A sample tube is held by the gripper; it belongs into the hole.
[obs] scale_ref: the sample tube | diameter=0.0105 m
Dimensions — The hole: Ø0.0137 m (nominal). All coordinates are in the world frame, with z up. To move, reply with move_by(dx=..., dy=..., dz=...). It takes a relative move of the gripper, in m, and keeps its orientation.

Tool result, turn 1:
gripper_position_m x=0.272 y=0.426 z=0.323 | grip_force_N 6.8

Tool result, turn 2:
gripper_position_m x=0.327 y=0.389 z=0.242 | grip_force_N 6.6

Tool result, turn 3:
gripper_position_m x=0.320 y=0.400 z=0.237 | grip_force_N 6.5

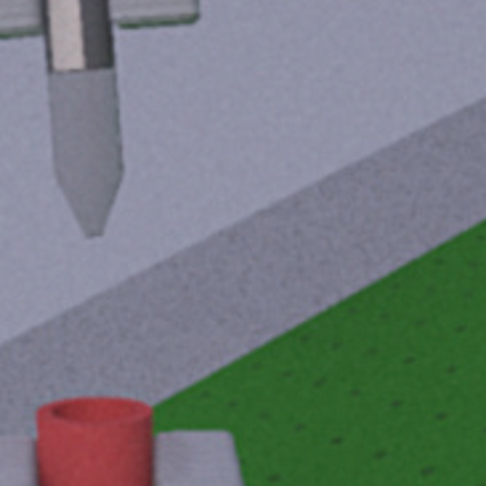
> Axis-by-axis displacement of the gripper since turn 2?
x=-0.007 y=0.011 z=-0.005
